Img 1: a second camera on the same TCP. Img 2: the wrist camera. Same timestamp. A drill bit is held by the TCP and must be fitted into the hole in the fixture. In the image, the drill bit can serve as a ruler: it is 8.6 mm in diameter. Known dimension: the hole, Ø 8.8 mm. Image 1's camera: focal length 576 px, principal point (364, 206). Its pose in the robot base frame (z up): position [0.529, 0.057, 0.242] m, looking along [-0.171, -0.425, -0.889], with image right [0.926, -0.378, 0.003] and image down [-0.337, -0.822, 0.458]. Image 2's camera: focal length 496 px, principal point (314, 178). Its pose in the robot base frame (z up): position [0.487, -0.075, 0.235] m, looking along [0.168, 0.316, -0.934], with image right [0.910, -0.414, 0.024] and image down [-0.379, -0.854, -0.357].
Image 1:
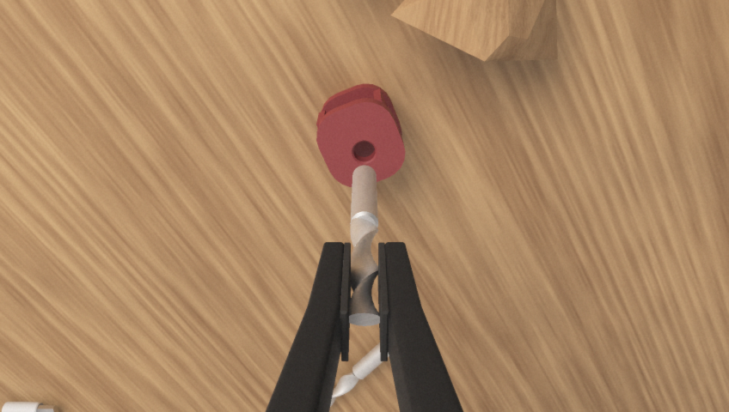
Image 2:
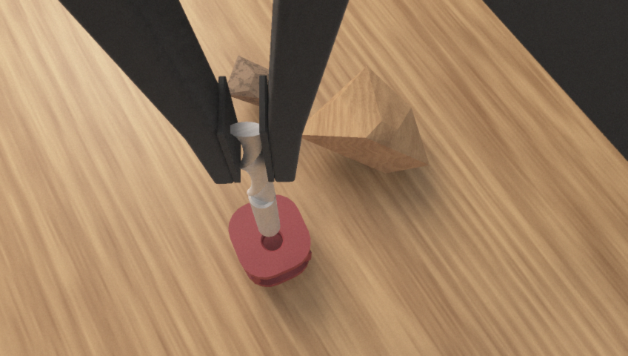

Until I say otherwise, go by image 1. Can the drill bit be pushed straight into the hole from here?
Yes. It's lined up and straight, so push it straight in.
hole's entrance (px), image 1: (364, 152)
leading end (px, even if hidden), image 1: (364, 175)
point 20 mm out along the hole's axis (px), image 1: (364, 172)
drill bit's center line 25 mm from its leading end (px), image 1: (364, 206)
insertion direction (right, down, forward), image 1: [0.00, -0.46, 0.89]
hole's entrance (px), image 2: (272, 240)
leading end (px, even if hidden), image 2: (269, 226)
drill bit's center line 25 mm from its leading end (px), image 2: (264, 206)
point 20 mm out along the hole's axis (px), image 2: (269, 227)
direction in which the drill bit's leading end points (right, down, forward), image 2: [-0.02, 0.36, 0.93]
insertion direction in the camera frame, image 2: [-0.02, 0.36, 0.93]
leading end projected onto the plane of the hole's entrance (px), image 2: (272, 240)
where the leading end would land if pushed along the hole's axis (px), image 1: (364, 152)
